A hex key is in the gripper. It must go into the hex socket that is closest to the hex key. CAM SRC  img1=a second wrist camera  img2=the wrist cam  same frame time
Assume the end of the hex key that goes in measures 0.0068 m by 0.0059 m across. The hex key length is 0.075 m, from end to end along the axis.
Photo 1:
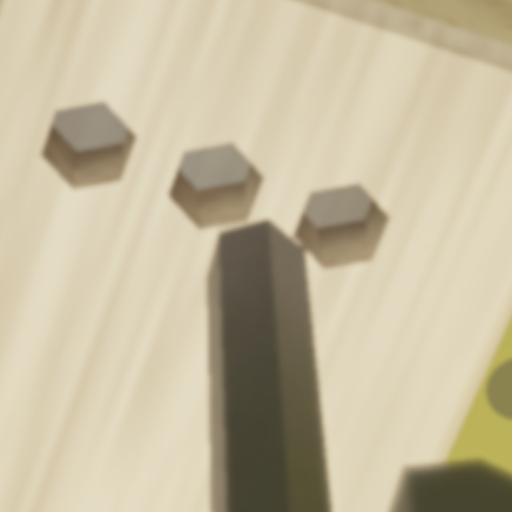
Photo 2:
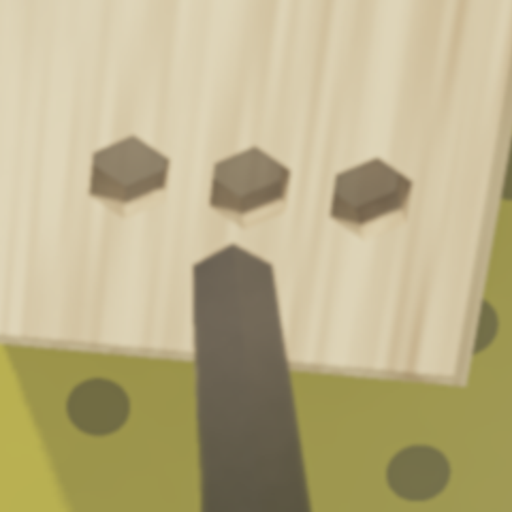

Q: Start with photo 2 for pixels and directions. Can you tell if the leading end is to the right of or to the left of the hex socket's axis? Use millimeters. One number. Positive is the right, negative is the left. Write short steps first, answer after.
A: Leading end at [232, 284], hex socket at [249, 188]
Gap along the axis ≈ 16.6 mm
Pushed straight in, it lands at [224, 208]
Its miss has a component of 27.3 px to the left
Scale that way ≈ 12.61 px/mm
Offset = 27.3 / 12.61 = 2.2 mm
So: -2.2
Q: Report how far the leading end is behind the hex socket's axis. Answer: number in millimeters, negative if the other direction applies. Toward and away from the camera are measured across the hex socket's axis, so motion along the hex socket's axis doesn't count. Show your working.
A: Photo 2: leading end at [232, 284], hex socket at [249, 188]
Photo 1: leading end at [255, 261], hex socket at [215, 186]
Let g be the gap along the axis, d the offset away from photo 2's camera, and s the offset to the right in photo 2
s ≈ -2.2 mm
In photo 2 it looks 6.8 mm out along the axis: 0.33 g + 0.94 d + 0.02 s = 6.8
In photo 1 it looks 5.0 mm out along the axis: 0.36 g - 0.92 d - 0.15 s = 5.0
Solving: g = 16.6 mm, d = 1.4 mm
So: 1.4
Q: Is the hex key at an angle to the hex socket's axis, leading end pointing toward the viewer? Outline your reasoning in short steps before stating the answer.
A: If it were straight, the hex key would be seen about 22° from end-on
It's seen about 19° from end-on
Its back end leans 22 - 19 = 3° toward the viewer, so its leading end points away from the viewer
So: no
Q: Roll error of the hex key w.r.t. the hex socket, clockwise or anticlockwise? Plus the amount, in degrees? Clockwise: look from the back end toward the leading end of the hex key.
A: anticlockwise, 6 deg
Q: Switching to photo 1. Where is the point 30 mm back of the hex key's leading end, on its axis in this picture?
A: [269, 496]
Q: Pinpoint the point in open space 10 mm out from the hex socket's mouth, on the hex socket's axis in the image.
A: [218, 239]
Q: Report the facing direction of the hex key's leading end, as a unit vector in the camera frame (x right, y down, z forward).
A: [0.06, -0.51, 0.86]
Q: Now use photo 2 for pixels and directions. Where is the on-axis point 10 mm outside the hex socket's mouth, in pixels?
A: [255, 231]
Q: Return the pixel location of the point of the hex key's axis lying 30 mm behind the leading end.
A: [248, 450]
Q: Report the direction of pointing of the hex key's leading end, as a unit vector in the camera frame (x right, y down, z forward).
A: [0.06, -0.39, 0.92]
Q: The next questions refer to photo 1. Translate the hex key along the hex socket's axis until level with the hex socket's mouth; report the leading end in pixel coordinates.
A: [248, 171]
